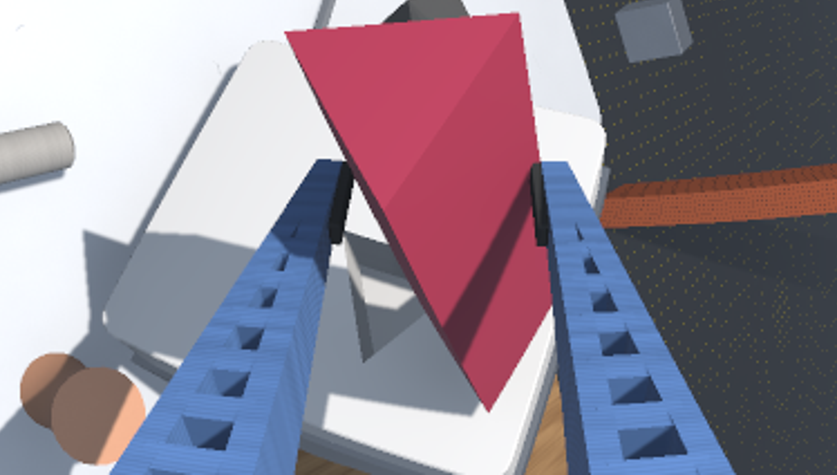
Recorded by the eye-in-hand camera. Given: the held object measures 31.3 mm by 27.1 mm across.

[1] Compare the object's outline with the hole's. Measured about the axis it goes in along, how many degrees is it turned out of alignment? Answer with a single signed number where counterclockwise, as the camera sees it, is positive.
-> +18 degrees
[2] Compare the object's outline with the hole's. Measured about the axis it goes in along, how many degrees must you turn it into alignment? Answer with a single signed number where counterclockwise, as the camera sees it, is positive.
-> -18 degrees
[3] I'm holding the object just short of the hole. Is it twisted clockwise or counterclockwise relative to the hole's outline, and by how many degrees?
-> Counterclockwise, 18 degrees.
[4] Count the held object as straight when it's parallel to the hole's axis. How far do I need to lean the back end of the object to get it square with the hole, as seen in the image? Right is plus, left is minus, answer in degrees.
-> 3°
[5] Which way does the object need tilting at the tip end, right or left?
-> Left
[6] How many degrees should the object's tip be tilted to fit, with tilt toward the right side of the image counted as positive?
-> -3°
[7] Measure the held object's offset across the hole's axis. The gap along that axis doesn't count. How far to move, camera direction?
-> 19.3 mm away from the camera.
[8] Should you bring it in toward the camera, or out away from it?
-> Out away from it
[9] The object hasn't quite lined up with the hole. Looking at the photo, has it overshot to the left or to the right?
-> It has overshot to the right.
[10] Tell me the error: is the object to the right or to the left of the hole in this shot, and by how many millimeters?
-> To the right, 17.0 millimeters
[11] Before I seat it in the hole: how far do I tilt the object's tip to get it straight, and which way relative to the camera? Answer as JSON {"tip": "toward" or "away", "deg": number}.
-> {"tip": "away", "deg": 4}
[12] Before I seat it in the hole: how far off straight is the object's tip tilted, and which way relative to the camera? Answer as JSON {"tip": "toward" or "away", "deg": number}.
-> {"tip": "toward", "deg": 4}
